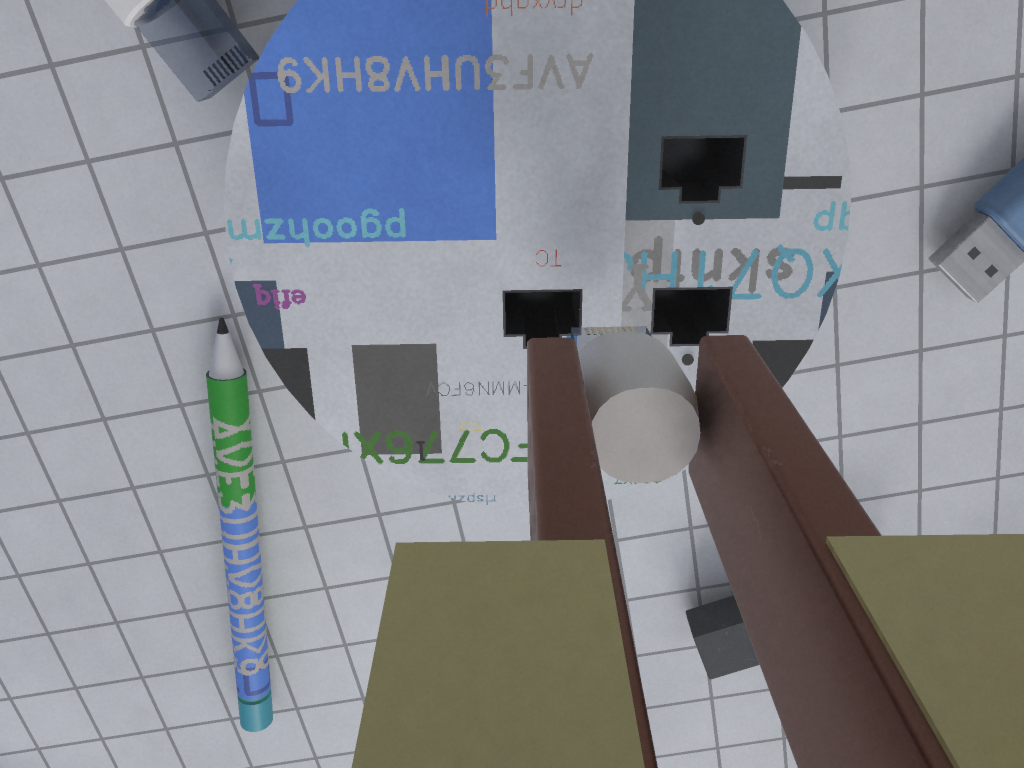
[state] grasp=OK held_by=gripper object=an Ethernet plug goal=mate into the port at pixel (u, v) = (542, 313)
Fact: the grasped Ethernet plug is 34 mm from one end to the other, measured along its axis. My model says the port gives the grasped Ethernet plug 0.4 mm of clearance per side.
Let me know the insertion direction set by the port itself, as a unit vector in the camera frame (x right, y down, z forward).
[-0.01, -0.40, 0.92]
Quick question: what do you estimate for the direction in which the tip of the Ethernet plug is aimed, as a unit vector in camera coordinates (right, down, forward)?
[-0.02, -0.35, 0.94]
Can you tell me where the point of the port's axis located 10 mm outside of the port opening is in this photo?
(545, 334)
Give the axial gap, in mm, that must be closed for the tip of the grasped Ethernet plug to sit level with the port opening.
10.4 mm
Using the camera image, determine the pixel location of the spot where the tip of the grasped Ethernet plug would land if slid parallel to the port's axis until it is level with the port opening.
(600, 324)
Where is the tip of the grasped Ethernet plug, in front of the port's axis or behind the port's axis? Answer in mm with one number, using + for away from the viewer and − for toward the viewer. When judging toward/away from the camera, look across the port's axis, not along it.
4.3
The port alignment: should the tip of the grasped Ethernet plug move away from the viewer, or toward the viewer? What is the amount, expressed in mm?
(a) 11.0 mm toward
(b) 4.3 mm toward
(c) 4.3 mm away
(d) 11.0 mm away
b
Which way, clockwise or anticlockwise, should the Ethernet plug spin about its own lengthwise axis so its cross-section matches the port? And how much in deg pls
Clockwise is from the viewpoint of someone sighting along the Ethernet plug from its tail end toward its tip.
0°
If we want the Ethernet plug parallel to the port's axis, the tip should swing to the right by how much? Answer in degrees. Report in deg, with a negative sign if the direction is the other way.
1
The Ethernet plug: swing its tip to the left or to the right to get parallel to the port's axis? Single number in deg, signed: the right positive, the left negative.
1
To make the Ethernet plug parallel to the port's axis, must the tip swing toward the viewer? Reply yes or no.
yes
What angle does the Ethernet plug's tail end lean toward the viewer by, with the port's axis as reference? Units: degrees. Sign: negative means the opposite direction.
3
